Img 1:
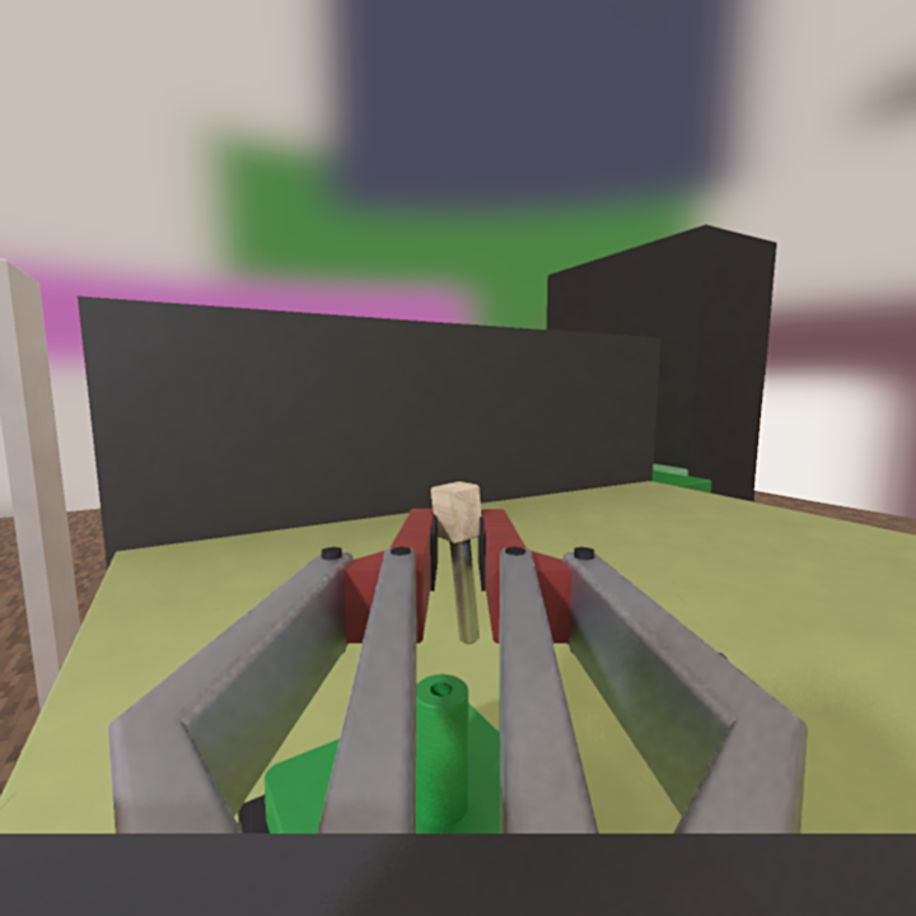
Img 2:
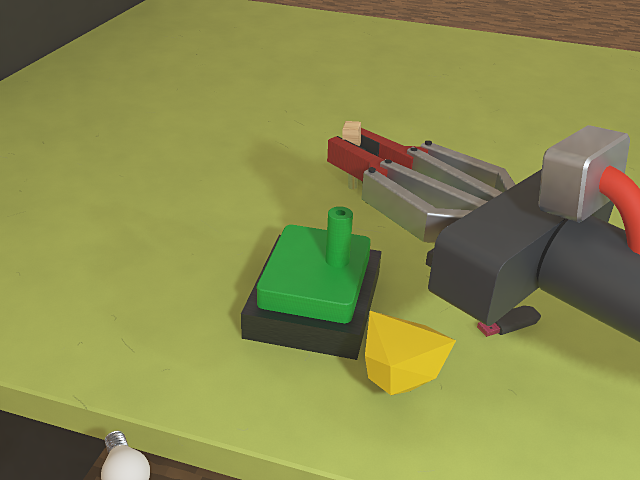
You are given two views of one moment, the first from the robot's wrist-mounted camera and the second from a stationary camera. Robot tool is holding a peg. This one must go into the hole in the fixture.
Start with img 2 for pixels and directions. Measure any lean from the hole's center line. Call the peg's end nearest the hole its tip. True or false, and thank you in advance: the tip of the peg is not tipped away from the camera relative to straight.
False

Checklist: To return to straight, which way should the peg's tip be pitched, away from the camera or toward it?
The tip should be pitched 3° toward the camera.

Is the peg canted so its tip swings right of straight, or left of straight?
Right

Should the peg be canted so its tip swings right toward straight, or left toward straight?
Left

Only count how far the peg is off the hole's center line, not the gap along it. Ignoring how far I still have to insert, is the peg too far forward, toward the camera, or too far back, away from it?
It's too far back.

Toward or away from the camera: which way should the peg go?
Toward the camera
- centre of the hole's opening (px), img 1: [441, 689]
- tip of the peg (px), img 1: [469, 640]
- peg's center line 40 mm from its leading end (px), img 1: [457, 517]
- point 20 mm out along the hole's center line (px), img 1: [440, 631]
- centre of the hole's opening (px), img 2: [340, 212]
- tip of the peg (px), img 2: [352, 187]
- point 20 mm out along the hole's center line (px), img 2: [342, 188]
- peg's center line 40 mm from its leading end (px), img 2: [351, 137]
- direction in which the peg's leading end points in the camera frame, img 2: [0.04, 0.79, 0.62]
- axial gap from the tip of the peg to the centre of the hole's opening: 18 mm
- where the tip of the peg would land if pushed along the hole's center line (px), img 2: [351, 209]
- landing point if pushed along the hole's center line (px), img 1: [469, 692]

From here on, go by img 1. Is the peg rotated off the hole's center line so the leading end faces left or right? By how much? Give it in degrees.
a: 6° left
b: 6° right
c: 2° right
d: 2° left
b

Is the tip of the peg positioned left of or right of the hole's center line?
right

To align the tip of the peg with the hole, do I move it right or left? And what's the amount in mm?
left, 9 mm
